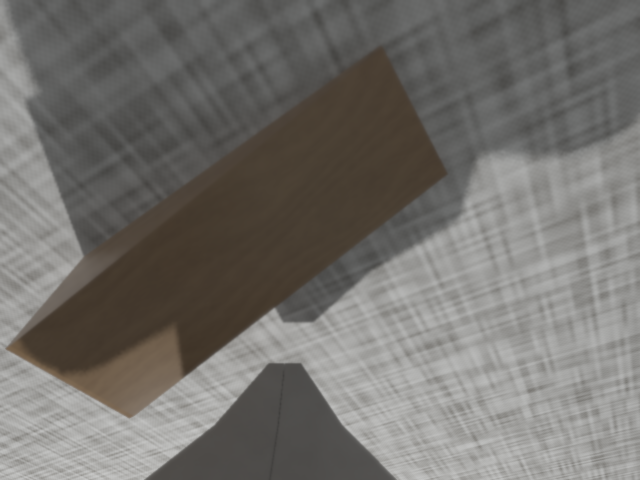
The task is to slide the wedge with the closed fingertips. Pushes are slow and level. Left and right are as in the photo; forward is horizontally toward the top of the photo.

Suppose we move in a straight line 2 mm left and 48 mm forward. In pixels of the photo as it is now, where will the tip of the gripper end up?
(269, 265)

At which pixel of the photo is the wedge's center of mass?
(203, 264)

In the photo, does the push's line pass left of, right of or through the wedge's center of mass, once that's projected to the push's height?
Right of it

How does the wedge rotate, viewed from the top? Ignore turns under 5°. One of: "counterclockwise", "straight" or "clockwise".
counterclockwise

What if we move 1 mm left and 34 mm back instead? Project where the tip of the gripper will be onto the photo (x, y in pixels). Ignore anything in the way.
(287, 430)
